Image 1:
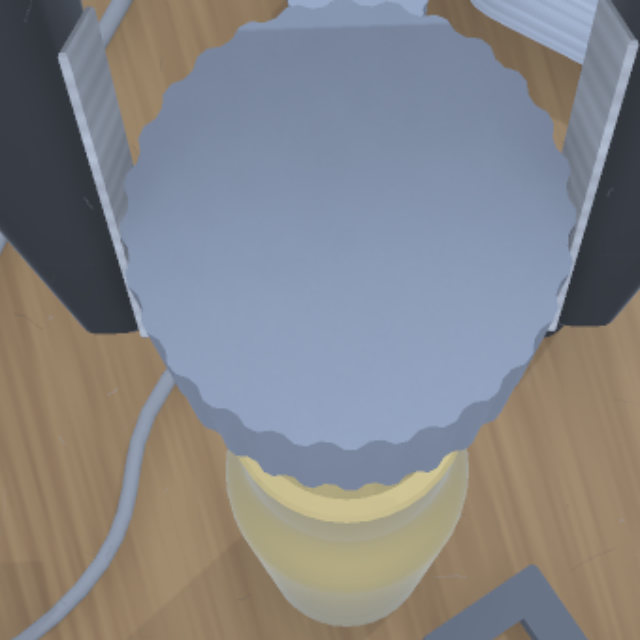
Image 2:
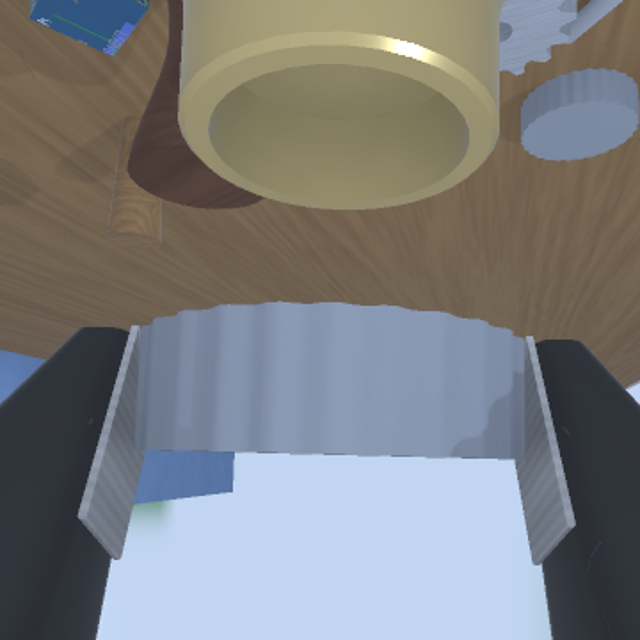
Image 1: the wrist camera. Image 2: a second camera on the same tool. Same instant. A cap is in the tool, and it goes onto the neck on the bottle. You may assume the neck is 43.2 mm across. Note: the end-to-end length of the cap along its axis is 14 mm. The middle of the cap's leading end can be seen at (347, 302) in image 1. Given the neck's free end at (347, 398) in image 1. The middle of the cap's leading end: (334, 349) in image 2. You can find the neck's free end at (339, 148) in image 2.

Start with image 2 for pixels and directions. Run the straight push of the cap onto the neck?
Yes. It's lined up and straight, so push it straight on.
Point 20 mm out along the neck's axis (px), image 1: (347, 334)
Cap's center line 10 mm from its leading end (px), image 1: (346, 249)
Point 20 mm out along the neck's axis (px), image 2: (336, 288)
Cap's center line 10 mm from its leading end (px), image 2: (332, 423)
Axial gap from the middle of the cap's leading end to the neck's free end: 28.2 mm
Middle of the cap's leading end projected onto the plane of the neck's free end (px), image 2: (339, 149)
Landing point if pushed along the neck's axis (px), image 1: (347, 401)
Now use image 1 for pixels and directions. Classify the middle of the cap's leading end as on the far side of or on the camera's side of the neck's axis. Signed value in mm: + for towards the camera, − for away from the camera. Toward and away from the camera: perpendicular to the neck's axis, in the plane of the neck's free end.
0.4
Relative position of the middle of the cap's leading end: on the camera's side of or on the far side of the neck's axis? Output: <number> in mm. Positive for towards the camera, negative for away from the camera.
0.4
